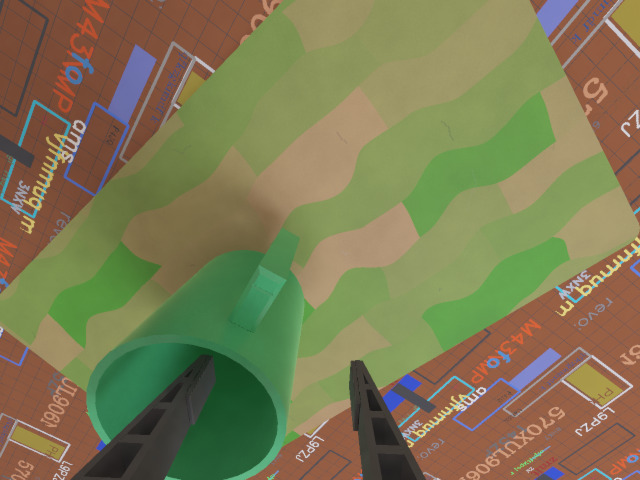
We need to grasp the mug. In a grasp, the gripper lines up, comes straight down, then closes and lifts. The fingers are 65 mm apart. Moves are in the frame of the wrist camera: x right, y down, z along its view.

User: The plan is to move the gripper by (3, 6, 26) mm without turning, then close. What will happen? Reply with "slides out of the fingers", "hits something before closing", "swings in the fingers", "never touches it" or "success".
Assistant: success

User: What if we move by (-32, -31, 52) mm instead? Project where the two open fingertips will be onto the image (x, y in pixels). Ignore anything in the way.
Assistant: (197, 286) and (293, 289)

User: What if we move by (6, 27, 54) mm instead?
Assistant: (254, 370) and (350, 374)

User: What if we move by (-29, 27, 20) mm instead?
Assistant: (175, 400) and (292, 404)

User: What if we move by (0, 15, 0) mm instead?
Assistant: (214, 398) and (349, 403)

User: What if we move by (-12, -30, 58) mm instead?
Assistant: (229, 285) and (322, 288)

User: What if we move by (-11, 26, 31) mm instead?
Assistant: (215, 387) and (324, 391)

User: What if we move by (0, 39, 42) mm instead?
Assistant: (240, 398) and (342, 402)

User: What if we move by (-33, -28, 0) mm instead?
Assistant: (145, 309) and (280, 313)
